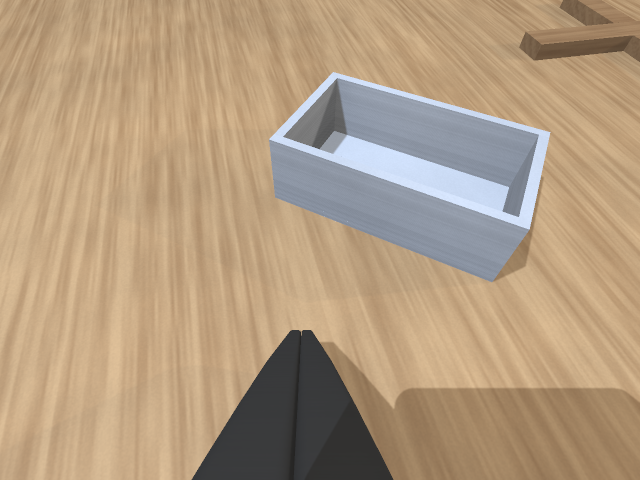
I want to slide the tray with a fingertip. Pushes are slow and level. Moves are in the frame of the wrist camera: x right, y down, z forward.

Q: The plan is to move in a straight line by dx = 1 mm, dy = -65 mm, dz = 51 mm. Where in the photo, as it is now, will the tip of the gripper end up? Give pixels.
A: (309, 173)

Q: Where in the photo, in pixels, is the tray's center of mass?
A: (403, 173)

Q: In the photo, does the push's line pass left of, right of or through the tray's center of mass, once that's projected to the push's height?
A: Left of it

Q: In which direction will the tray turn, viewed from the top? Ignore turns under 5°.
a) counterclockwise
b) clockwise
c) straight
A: b

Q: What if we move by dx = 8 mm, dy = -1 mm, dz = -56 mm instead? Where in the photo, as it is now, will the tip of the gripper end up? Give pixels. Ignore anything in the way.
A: (331, 437)
